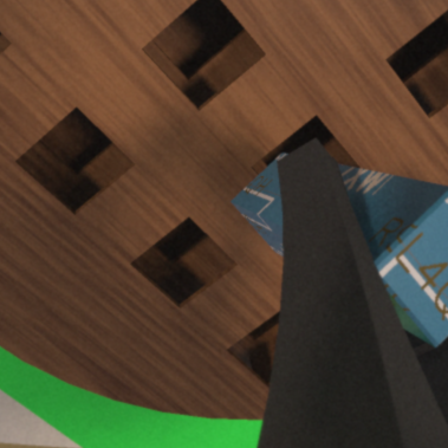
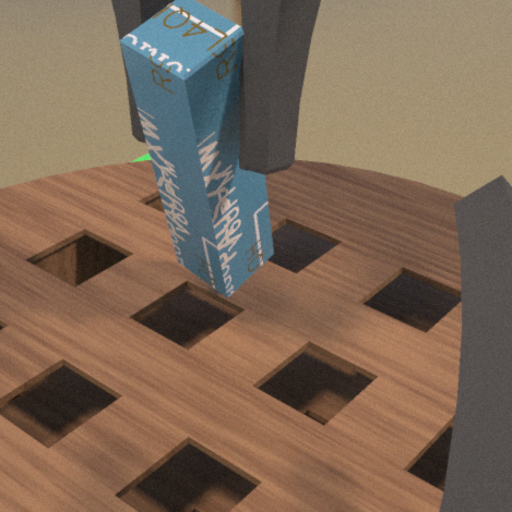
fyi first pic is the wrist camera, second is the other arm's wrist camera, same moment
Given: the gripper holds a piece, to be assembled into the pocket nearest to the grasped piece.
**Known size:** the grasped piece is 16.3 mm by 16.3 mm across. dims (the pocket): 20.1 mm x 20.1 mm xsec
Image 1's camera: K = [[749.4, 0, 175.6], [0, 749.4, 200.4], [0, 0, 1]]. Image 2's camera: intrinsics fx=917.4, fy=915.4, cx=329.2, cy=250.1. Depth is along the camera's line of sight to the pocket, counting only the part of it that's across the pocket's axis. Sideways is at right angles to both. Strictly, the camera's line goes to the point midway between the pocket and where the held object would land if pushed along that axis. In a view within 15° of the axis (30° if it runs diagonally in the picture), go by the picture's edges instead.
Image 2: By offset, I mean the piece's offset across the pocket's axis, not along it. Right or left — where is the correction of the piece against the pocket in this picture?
Left
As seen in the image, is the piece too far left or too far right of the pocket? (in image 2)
Too far right
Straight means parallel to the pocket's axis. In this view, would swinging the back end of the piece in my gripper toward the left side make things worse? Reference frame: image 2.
Yes
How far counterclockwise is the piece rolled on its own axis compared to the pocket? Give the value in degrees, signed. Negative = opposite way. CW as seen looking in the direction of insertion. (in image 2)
-2.0
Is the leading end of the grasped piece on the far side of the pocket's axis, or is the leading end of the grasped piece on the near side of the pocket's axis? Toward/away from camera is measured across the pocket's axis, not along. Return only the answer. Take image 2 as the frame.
far side
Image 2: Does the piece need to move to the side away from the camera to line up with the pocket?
No
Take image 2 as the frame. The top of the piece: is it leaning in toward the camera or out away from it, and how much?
In toward the camera, 20.6 degrees
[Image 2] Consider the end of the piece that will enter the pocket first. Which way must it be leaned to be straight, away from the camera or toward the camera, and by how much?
Toward the camera, 20.6°
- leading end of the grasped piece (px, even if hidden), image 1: [277, 202]
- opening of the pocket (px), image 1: [307, 168]
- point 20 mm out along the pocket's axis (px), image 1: [330, 207]
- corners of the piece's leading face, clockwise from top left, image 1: [233, 201], [281, 156], [321, 203], [274, 248]
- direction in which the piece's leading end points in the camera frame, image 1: [-0.20, -0.13, 0.97]
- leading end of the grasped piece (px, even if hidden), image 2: [226, 259]
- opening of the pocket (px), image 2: [187, 313]
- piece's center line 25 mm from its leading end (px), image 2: [213, 193]
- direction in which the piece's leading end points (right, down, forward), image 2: [0.02, 0.58, 0.81]
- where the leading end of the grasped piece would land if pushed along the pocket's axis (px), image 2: [228, 304]
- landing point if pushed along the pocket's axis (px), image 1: [265, 176]
